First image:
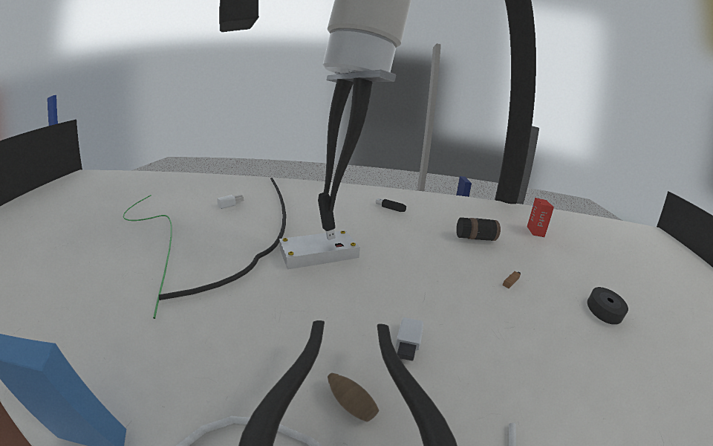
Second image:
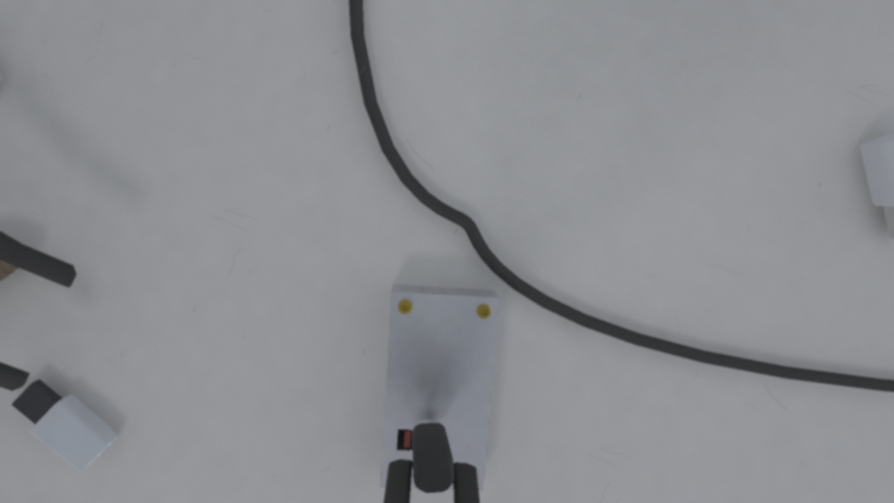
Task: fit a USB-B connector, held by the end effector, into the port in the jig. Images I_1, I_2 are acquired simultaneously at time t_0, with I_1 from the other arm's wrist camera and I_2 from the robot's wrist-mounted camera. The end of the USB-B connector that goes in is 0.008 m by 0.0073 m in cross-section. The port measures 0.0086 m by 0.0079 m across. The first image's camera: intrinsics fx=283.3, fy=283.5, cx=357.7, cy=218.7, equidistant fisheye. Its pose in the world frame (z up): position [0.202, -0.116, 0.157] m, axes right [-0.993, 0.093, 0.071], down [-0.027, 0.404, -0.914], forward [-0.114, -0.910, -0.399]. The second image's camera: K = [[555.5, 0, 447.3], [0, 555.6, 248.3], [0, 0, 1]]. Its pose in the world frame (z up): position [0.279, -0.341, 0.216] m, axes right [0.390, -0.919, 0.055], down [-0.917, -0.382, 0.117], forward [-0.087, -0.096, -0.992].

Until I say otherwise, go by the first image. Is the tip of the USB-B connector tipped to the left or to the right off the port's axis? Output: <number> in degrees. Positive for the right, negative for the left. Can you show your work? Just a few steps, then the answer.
Tip at (330, 237)
30 mm back along its center line: (326, 212)
If it were straight, that would be at (331, 211)
The difference has a component of 5.0 px to the left
At about 1.0 px/mm, that's 5.0 / 1.0 = 5.0 mm
Its rear end leans asin(5.0 / 30) = 10° that way, so its tip points to the right
=> +10
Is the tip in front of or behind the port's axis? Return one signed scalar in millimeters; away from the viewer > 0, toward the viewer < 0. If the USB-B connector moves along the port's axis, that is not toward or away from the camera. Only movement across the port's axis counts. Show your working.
The first image: tip at (330, 237), port at (339, 245)
The second image: tip at (428, 430), port at (407, 440)
Let g be the gap along the axis, d the offset away from the first image's camera, and s the offset to the right in the first image
s ≈ -9.0 mm
In the first image it looks 7.0 mm out along the axis: 0.88 g + 0.48 d + 0.01 s = 7.0
In the second image it looks 7.5 mm across the axis (right is positive): 0.92 d - 0.38 s = 7.5
Solving: g = 5.6 mm, d = 4.4 mm
=> +4.4
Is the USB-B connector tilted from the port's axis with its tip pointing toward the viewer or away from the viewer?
Away
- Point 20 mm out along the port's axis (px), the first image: (339, 227)
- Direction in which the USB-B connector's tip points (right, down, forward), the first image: [0.09, 0.88, 0.46]
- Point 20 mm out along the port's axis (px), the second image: (406, 466)
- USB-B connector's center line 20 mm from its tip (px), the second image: (430, 446)
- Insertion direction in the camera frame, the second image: [-0.05, -0.12, 0.99]
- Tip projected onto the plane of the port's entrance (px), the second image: (427, 423)
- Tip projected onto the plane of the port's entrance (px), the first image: (330, 242)
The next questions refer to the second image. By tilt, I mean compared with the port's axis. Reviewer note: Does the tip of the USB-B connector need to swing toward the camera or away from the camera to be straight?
The tip needs to swing 10° toward the camera.
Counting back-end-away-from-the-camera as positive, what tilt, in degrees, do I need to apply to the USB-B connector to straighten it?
10 degrees
